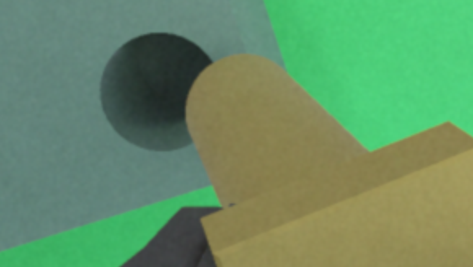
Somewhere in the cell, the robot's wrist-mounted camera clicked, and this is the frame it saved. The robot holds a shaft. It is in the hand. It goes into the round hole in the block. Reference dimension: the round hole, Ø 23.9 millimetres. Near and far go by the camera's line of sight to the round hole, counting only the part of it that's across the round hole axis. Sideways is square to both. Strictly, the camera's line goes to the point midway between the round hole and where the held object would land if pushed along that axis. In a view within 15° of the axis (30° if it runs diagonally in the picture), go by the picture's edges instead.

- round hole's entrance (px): (160, 92)
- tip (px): (242, 110)
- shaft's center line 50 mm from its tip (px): (288, 175)
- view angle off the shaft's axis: 13°
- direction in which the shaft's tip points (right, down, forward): [-0.25, -0.03, 0.97]
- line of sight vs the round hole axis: 17°
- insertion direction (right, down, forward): [0.00, -0.10, 1.00]
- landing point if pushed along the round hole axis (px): (249, 95)

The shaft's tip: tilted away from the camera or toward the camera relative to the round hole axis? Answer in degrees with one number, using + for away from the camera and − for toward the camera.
11

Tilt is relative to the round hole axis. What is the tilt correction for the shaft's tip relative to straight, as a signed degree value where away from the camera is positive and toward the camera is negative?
-11°

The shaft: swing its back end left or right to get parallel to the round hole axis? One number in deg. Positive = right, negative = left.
-10

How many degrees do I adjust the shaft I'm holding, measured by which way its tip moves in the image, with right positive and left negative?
10°

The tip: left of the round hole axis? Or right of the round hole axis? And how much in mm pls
right, 15 mm
